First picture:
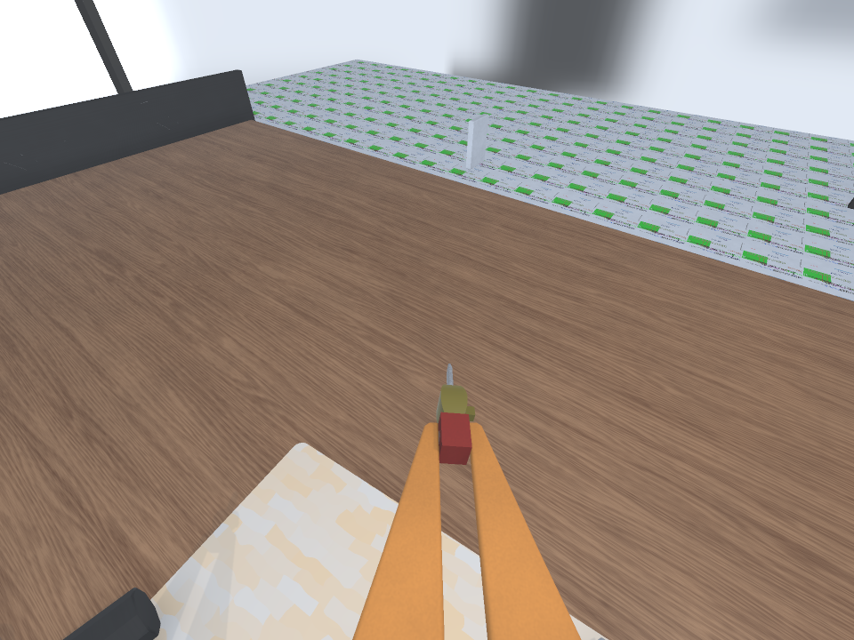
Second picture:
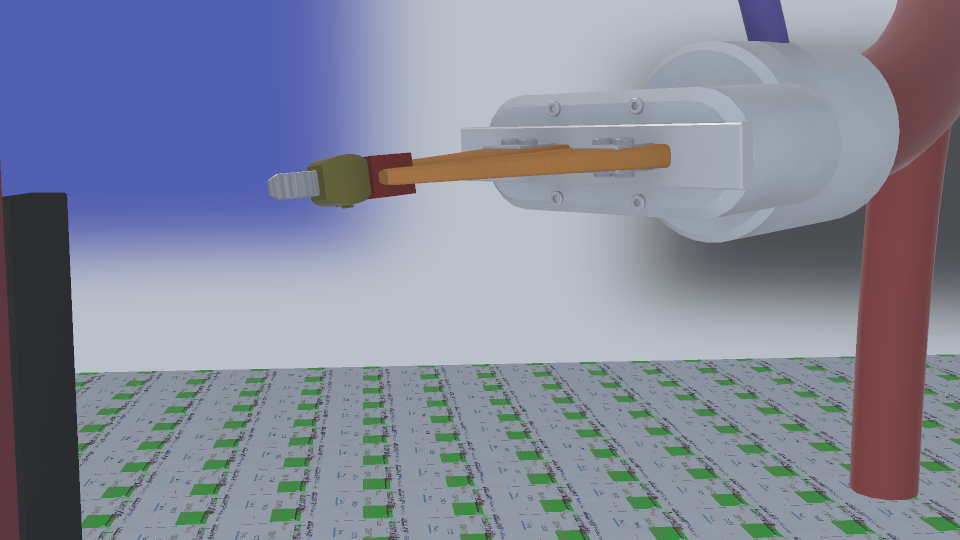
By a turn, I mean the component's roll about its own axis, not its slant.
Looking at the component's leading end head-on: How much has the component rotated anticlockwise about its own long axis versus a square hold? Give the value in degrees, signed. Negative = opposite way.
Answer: 7
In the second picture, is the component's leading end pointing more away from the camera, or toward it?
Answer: Toward
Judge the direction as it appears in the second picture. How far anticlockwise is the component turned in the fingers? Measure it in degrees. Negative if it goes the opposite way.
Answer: 7
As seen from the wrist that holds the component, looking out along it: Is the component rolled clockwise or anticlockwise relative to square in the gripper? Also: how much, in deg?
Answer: Clockwise, 7 degrees
